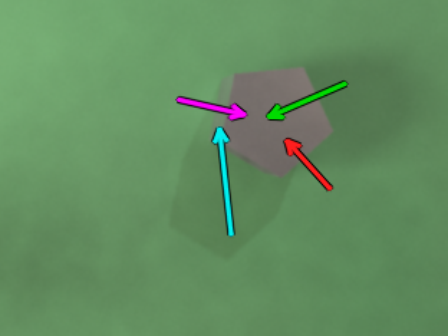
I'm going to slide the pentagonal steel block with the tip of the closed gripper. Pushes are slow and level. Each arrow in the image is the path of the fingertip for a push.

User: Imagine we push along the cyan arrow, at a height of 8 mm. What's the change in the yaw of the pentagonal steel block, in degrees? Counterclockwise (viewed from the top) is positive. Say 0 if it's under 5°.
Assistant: -34
